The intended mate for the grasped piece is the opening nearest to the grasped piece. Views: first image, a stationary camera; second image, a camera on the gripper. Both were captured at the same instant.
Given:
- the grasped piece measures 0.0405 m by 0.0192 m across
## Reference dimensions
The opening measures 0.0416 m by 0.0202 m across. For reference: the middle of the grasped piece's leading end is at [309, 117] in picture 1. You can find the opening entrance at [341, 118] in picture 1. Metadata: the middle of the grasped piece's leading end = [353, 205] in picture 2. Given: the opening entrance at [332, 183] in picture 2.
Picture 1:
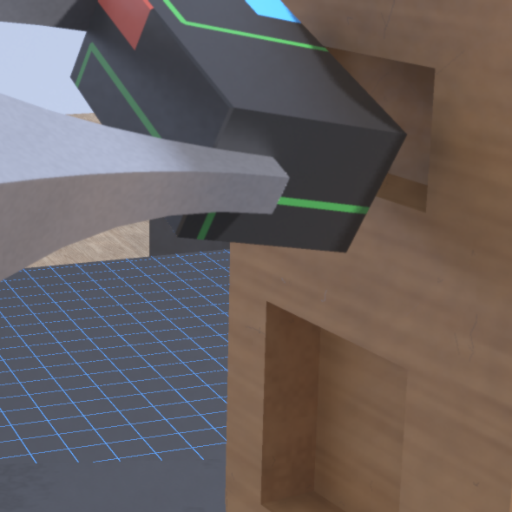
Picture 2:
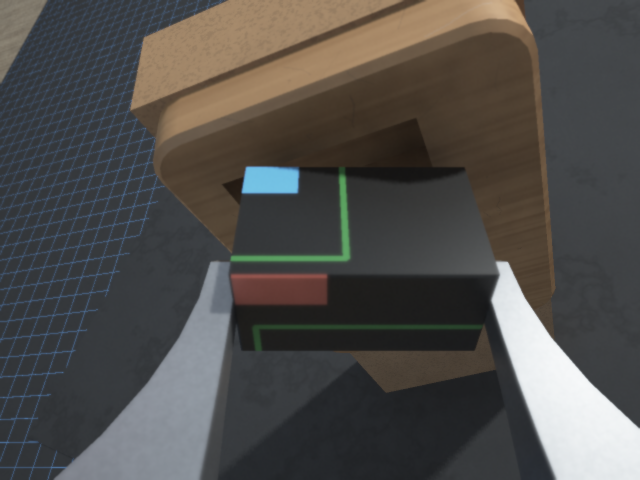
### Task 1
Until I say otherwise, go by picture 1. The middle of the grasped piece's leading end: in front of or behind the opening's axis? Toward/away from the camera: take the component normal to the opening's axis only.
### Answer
In front
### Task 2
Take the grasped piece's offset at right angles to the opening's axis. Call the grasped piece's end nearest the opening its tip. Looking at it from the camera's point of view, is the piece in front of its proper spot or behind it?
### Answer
front
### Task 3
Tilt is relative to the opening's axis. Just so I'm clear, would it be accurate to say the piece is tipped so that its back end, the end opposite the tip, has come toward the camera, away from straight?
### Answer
Yes
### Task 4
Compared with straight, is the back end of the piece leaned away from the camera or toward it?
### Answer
Toward the camera
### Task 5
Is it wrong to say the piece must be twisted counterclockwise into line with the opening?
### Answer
No
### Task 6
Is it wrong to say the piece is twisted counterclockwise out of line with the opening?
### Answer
Yes
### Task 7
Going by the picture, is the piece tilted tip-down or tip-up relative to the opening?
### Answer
tip-down
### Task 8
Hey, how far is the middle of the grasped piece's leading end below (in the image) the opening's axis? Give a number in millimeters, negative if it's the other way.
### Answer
-0.6
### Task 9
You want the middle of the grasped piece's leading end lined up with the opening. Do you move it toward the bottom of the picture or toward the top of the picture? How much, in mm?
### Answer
Down, 0.6 mm
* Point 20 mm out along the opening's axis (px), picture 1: [228, 129]
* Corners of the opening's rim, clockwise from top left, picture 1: [267, 34], [435, 68], [425, 213], [264, 159]
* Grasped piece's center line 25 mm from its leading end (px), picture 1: [161, 94]
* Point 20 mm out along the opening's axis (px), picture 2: [341, 261]
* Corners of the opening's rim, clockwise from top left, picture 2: [221, 184], [416, 117], [437, 182], [265, 235]
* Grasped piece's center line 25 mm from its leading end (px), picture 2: [359, 302]
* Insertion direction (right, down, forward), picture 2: [-0.08, -0.81, 0.58]
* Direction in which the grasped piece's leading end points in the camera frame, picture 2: [0.00, -0.69, 0.73]
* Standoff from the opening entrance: 8.8 mm
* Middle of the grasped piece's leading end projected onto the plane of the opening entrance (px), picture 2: [348, 172]
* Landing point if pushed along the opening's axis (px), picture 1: [358, 112]
